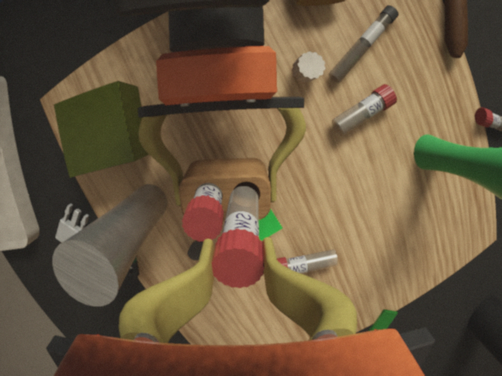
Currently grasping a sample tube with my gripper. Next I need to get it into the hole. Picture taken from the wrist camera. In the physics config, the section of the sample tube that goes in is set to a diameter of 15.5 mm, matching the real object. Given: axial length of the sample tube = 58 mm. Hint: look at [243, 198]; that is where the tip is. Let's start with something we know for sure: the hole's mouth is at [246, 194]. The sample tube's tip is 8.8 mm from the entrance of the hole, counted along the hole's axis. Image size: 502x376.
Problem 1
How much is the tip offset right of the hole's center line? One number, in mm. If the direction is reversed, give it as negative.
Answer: -1
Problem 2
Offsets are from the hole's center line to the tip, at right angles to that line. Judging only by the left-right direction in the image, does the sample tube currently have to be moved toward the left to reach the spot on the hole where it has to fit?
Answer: No
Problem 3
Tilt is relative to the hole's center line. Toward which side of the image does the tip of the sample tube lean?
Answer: Right
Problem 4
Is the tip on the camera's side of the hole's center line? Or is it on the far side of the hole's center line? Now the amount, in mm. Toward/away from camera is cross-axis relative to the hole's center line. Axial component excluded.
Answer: 2 mm to the camera's side
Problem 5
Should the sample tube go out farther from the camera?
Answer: Yes
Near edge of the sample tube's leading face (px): [243, 186]
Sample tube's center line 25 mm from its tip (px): [241, 222]
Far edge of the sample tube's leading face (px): [244, 209]
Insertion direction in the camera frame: [-0.04, -0.40, 0.91]
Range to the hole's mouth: 16.0 cm
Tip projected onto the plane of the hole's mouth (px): [243, 191]
